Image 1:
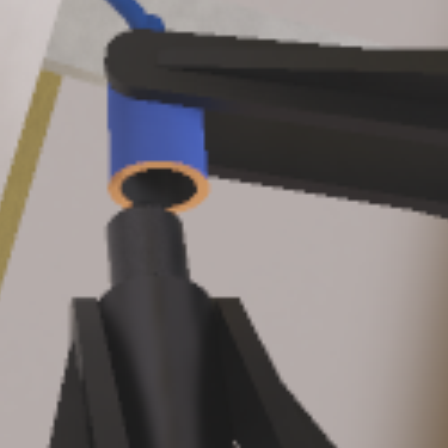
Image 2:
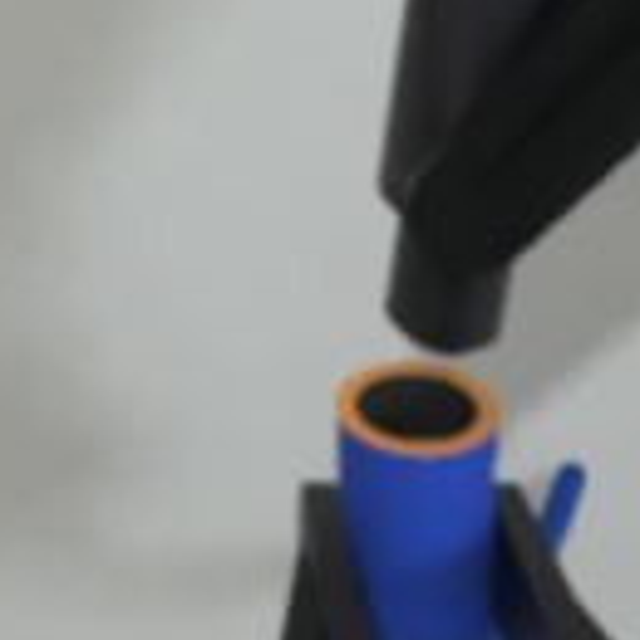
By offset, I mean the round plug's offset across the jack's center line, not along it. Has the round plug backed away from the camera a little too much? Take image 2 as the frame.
Yes
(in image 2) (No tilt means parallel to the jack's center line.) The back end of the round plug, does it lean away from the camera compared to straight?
No
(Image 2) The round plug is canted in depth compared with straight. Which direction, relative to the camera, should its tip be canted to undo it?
Toward the camera
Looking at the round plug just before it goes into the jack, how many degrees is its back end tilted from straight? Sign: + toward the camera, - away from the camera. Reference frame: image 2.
+3°
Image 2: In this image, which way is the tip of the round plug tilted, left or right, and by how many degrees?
Left, 7 degrees
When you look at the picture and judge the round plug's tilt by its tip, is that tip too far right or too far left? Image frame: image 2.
The tip is too far left.
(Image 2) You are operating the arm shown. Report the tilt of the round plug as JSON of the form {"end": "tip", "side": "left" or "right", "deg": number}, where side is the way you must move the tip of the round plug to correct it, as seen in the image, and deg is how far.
{"end": "tip", "side": "right", "deg": 7}
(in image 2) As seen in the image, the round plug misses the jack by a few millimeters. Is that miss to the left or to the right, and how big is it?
To the right, 2 mm
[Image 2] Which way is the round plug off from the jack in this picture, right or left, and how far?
Right, 2 mm
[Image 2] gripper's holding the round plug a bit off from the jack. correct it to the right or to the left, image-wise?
to the left
